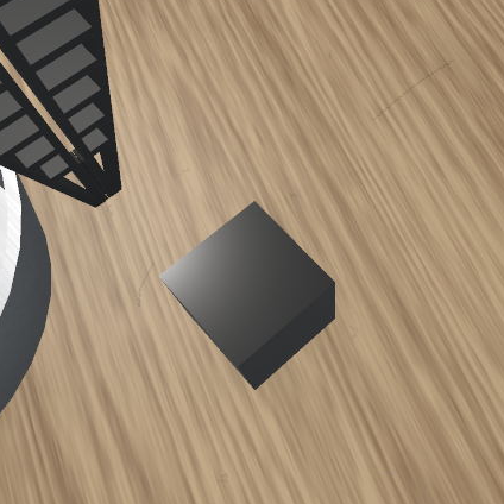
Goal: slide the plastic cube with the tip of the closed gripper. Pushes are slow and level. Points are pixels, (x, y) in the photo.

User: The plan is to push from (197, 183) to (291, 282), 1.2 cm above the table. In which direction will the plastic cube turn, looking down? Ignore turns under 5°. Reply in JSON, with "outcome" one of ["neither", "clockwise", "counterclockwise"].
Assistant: {"outcome": "clockwise"}
